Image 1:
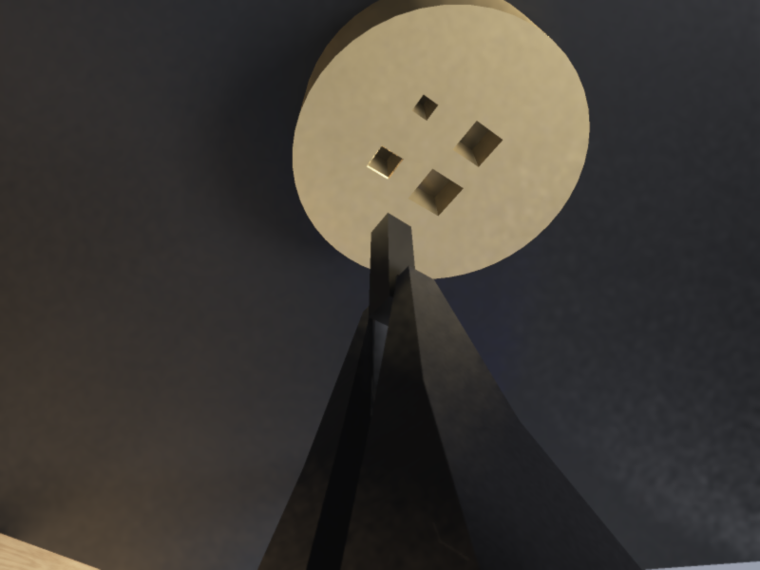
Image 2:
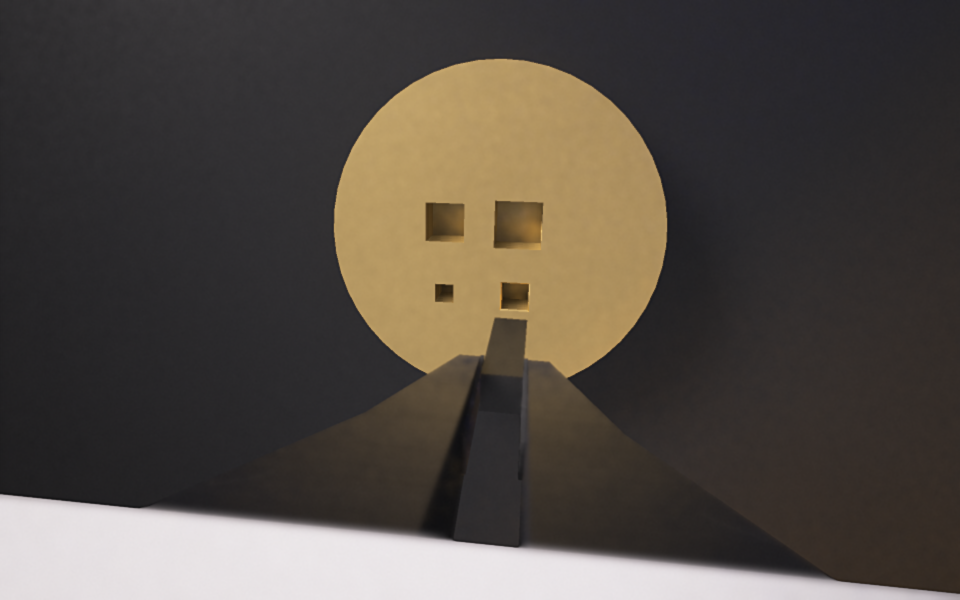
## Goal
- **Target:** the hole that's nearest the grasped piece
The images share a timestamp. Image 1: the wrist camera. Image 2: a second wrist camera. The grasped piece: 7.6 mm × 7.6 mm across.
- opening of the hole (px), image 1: x=384, y=162
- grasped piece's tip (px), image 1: x=391, y=229
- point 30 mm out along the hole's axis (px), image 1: x=388, y=217
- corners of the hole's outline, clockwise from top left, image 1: x=381, y=146, x=402, y=159, x=388, y=178, x=367, y=166
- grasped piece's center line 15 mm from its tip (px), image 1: x=392, y=266
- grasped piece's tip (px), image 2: x=509, y=333
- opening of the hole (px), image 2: x=514, y=296
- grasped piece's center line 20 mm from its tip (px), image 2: x=504, y=370
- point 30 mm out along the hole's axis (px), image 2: x=510, y=329
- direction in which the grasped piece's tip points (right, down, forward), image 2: [0.11, -0.30, 0.95]
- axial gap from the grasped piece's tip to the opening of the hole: 3.49 cm
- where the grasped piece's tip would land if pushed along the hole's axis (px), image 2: x=515, y=294
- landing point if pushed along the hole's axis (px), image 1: x=386, y=164

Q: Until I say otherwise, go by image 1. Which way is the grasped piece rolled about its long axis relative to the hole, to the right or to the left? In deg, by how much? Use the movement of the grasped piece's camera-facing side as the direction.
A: 1° right

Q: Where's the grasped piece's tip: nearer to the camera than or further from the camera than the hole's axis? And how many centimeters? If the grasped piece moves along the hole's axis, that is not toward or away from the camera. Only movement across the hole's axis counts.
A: 0.05 cm further

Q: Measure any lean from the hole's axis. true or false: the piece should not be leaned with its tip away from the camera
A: true

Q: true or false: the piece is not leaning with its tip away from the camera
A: false

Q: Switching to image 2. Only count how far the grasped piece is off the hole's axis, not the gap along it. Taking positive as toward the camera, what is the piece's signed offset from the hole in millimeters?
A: +0.7 mm

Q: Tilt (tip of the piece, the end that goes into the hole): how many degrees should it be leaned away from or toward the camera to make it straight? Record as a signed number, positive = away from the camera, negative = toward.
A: 2°

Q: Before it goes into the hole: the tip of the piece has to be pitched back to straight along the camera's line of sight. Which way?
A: Away from the lens
